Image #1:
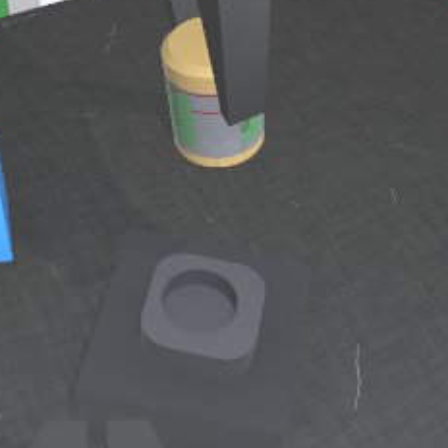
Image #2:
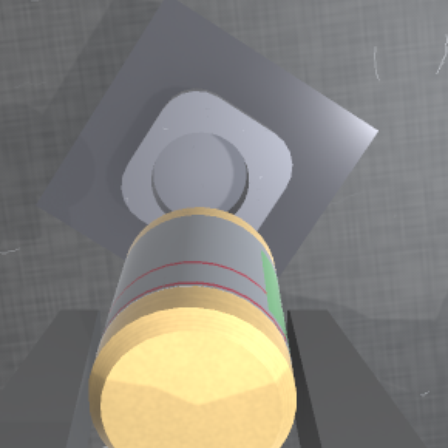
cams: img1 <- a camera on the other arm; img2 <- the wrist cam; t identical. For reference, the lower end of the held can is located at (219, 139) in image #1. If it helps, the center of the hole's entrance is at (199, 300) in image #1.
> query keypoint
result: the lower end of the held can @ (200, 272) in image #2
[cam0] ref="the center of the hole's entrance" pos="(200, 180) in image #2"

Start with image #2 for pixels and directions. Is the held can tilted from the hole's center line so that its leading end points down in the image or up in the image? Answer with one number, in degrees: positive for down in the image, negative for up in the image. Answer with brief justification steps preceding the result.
Leading end at (200, 272)
30 mm back along its center line: (192, 378)
If it were straight, that would be at (202, 348)
The difference has a component of 31.2 px down in the image
At about 7.2 px/mm, that's 31.2 / 7.2 = 4.3 mm
Its rear end leans asin(4.3 / 30) = 8° that way, so its leading end points up in the image
Answer: -8
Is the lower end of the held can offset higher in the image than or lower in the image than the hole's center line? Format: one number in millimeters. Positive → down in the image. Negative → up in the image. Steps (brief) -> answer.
Leading end at (200, 272), hole at (200, 180)
Gap along the axis ≈ 83.5 mm
Pushed straight in, it lands at (197, 180)
Its miss has a component of 0.2 px up in the image
Scale that way ≈ 3.26 px/mm
Offset = 0.2 / 3.26 = 0.1 mm
Answer: -0.1
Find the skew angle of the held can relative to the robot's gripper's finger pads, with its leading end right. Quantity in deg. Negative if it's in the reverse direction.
2
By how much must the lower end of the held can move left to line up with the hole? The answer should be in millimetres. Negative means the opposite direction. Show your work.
Leading end at (200, 272), hole at (200, 180)
Gap along the axis ≈ 83.5 mm
Pushed straight in, it lands at (197, 180)
Its miss has a component of 2.8 px left
Scale that way ≈ 3.31 px/mm
Offset = 2.8 / 3.31 = 0.8 mm
Answer: -0.8
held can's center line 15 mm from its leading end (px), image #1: (216, 101)
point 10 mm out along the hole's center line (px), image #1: (201, 285)
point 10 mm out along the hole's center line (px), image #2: (200, 187)
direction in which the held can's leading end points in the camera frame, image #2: [0.04, -0.26, 0.96]
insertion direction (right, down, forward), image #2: [0.00, -0.12, 0.99]
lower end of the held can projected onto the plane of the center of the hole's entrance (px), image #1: (199, 299)
